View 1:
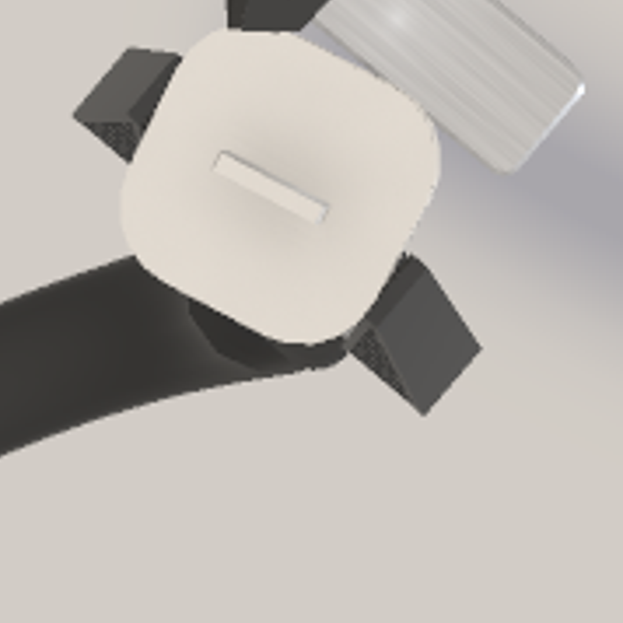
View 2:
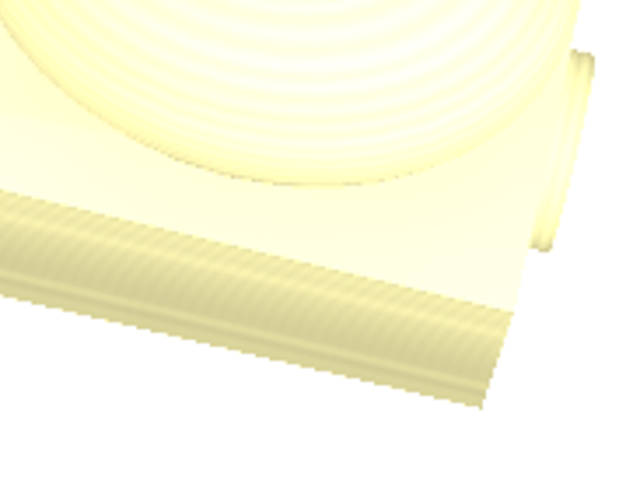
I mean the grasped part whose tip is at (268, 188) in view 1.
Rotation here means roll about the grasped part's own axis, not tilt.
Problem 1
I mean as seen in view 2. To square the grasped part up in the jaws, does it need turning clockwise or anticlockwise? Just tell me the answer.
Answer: Anticlockwise
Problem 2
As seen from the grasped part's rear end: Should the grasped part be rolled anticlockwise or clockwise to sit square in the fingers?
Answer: Anticlockwise
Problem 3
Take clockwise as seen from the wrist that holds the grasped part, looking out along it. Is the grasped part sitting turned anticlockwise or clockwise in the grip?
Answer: Clockwise
